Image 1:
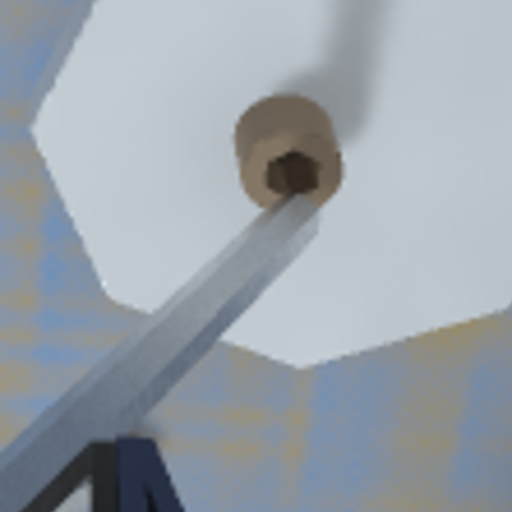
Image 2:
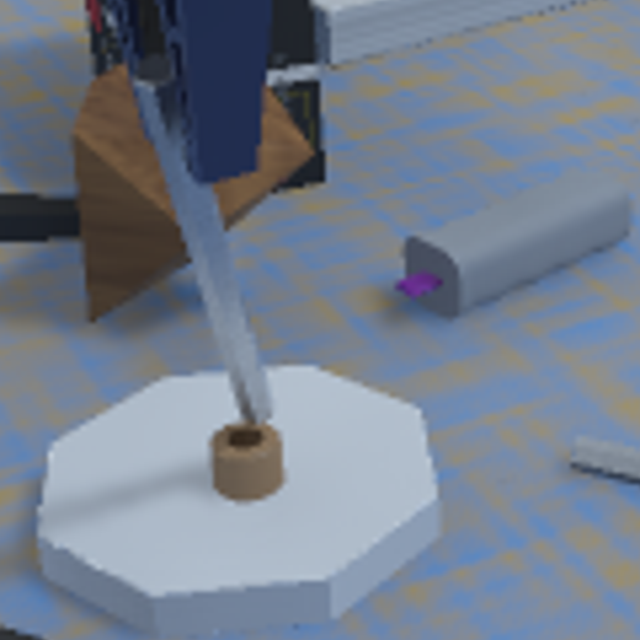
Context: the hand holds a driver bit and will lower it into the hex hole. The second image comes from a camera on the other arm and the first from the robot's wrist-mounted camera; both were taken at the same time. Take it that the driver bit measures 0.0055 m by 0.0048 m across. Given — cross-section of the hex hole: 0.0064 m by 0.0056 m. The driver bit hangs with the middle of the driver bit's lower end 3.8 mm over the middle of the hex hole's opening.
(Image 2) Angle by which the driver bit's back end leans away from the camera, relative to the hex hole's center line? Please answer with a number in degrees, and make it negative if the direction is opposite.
-29
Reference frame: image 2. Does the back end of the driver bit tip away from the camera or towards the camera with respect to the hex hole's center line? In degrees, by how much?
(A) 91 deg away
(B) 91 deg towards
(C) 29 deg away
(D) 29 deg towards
D
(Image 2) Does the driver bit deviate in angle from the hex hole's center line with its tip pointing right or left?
right
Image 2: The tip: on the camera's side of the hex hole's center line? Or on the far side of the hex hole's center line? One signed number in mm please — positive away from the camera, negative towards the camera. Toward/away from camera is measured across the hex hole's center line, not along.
1
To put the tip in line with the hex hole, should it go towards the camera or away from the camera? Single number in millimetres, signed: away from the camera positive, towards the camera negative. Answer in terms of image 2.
-1
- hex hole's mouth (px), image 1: (292, 175)
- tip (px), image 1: (297, 216)
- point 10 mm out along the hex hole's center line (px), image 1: (305, 229)
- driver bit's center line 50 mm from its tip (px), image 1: (124, 386)
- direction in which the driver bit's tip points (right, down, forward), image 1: [0.46, -0.13, 0.88]
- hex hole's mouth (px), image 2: (245, 438)
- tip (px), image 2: (258, 410)
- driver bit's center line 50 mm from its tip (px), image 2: (200, 219)
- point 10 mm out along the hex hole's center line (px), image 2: (239, 380)
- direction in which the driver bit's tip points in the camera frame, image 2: [0.09, 0.61, 0.79]
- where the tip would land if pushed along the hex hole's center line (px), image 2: (260, 432)
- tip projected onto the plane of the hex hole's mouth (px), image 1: (293, 195)
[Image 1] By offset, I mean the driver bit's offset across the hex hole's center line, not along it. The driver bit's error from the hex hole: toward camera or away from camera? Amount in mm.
Away from camera, 3 mm.
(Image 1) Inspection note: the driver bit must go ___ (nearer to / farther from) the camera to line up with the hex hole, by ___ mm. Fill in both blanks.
Nearer to, 3 mm
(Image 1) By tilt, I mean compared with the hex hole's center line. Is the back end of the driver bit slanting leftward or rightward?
It slants leftward.
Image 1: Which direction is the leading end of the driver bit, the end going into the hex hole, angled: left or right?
right
